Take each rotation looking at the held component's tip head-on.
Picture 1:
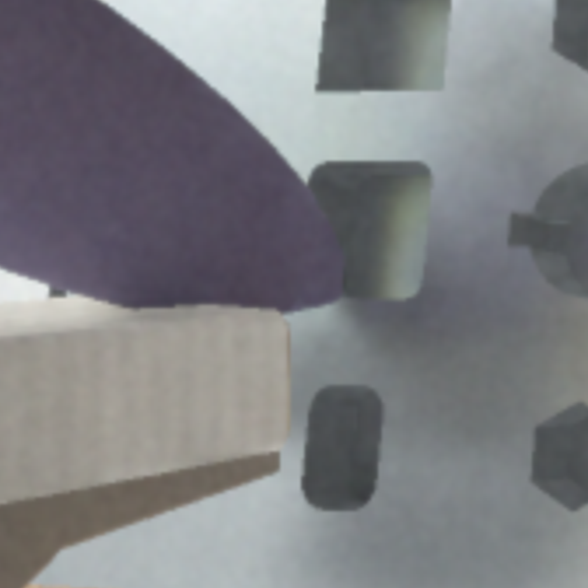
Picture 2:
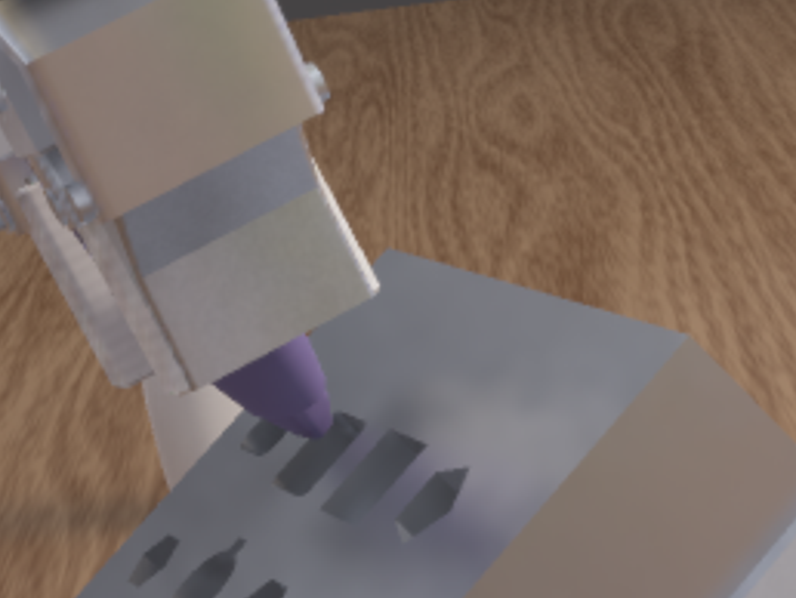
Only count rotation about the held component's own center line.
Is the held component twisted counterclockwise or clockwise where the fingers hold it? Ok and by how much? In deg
Clockwise, 16 degrees
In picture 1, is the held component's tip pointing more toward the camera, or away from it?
Away
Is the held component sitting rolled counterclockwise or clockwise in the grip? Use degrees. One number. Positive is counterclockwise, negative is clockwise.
-16
